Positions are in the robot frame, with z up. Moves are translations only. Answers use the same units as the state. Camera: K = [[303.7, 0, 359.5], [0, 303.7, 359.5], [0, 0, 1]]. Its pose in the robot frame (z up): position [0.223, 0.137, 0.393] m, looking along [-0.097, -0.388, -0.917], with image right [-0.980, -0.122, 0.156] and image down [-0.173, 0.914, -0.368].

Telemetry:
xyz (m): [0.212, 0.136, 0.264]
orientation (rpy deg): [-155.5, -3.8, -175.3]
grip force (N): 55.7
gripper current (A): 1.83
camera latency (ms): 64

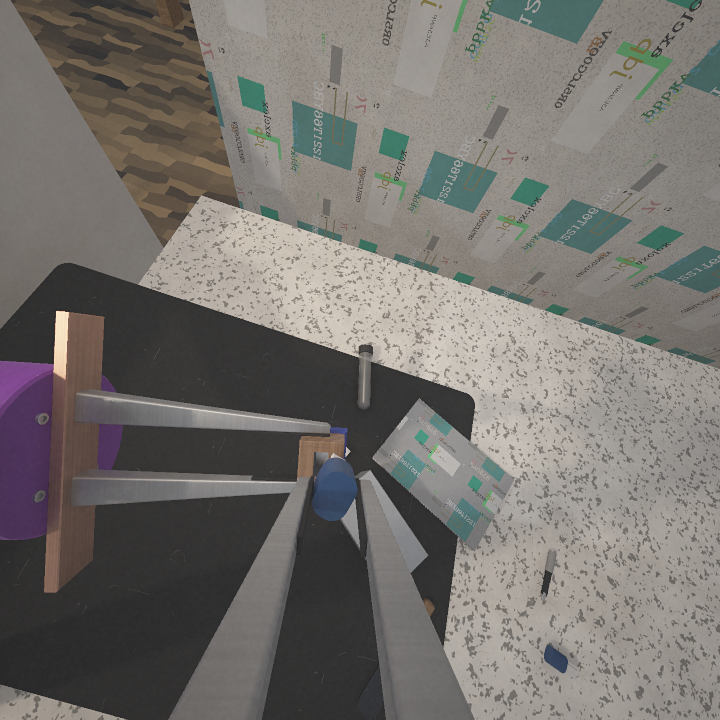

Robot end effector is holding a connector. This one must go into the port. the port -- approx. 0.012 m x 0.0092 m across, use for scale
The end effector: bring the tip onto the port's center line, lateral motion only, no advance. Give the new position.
[0.218, 0.138, 0.263]

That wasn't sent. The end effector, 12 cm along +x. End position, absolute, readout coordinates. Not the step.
[0.332, 0.136, 0.264]
